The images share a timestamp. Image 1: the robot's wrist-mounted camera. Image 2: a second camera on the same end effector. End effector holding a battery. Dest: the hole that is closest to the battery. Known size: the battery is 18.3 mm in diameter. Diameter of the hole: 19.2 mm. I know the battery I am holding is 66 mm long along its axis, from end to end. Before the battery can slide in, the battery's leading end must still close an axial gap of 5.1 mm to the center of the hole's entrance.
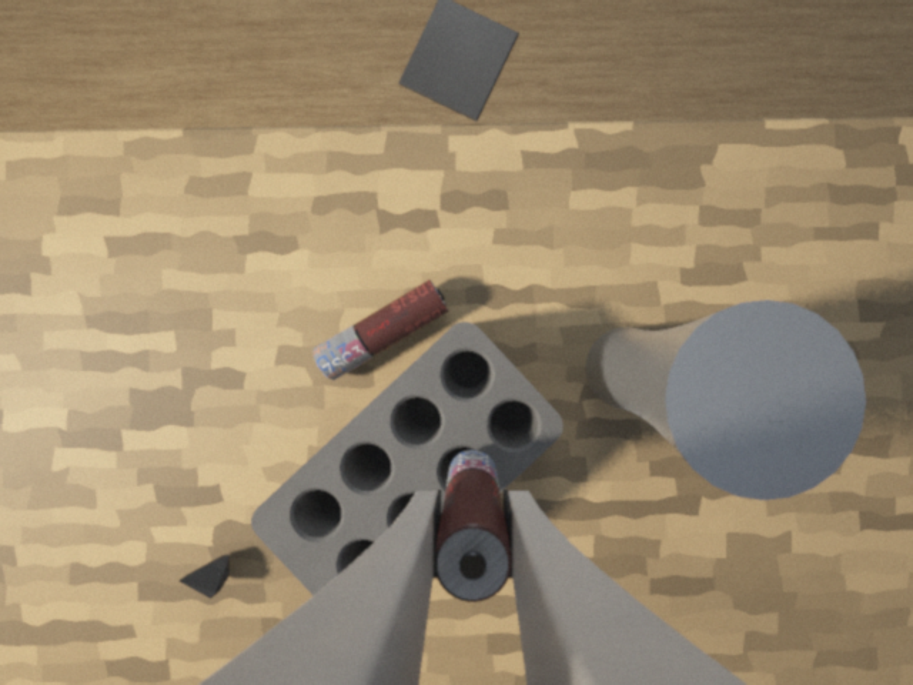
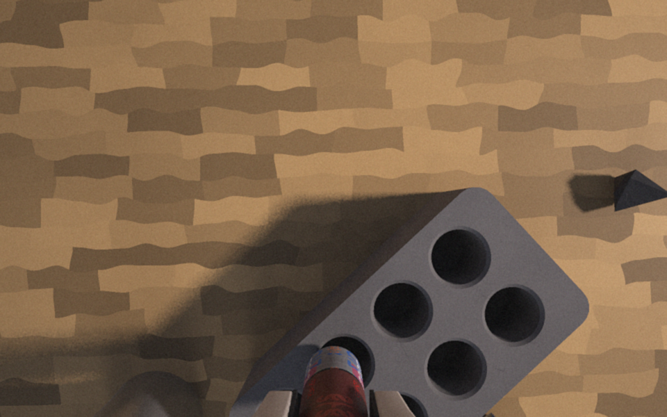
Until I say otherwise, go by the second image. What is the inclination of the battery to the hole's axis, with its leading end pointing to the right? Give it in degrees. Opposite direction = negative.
0
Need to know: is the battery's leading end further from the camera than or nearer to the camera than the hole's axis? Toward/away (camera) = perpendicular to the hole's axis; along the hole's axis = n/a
Further
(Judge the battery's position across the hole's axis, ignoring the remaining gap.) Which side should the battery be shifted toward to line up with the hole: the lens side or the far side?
the lens side
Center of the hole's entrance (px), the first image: (463, 471)
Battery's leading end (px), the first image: (472, 473)
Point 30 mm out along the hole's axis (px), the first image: (461, 501)
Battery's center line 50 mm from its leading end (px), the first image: (472, 534)
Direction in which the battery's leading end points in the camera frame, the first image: [0.00, 0.00, 1.00]
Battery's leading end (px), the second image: (333, 373)
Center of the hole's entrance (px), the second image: (343, 365)
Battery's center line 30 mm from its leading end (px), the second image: (333, 409)
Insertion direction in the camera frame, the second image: [0.00, 0.00, 1.00]
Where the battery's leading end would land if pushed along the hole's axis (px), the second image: (333, 368)
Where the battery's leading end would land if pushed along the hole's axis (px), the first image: (472, 469)
